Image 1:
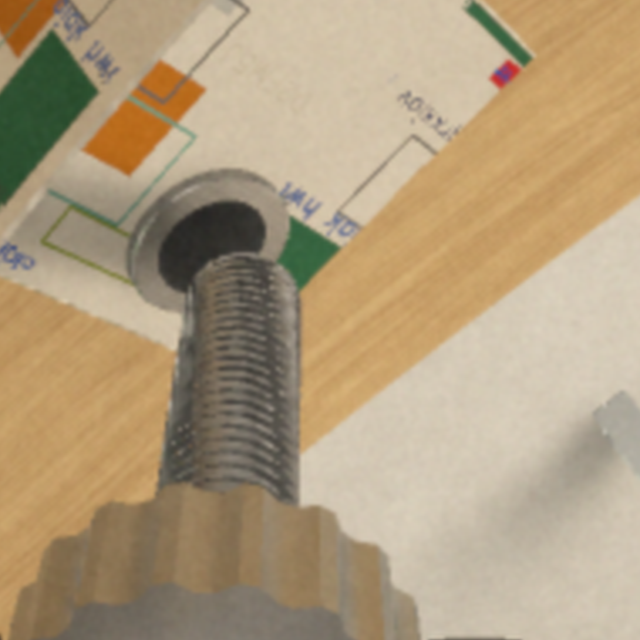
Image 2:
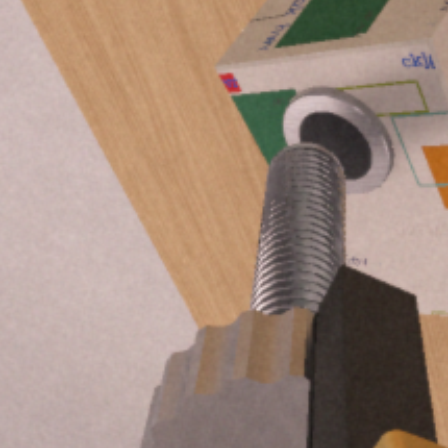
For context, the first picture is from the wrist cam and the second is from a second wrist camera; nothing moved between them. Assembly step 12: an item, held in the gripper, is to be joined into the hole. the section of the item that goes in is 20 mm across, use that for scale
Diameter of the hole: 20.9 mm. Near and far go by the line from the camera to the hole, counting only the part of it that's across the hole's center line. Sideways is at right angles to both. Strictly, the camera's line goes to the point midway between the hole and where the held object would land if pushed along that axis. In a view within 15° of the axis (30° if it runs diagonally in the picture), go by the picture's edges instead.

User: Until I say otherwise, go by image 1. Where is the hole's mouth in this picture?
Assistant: [212, 248]
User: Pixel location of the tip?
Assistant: [243, 301]
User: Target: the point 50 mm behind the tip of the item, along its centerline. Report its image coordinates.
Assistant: [230, 457]
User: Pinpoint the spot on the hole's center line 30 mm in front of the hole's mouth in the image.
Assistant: [287, 355]
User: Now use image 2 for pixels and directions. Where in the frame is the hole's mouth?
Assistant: [335, 146]
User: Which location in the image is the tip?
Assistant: [306, 179]
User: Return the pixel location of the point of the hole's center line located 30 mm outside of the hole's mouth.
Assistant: [281, 228]
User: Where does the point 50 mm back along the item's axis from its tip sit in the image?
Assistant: [299, 290]
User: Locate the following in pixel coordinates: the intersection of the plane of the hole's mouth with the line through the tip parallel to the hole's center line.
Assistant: [330, 142]
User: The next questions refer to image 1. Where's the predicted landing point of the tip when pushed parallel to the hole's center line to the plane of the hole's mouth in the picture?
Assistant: [210, 254]
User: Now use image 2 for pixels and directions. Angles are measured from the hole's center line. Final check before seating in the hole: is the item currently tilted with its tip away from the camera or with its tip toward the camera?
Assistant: It is tilted with its tip 29° away from the camera.
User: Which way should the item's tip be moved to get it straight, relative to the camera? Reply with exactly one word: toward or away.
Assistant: toward
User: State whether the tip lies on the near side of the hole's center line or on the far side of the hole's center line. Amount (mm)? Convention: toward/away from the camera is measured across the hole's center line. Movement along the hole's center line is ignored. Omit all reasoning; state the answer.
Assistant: 0 mm
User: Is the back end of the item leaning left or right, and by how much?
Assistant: Right, 13°
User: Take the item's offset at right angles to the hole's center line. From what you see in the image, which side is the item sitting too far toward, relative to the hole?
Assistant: The left
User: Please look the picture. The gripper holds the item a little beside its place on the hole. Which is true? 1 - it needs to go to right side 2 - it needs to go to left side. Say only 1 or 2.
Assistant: 1
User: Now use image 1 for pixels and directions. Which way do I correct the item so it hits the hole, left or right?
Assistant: right
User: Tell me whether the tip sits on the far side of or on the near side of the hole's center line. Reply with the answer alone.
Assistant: Far side
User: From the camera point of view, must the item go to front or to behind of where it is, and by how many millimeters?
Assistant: To front, 1 mm
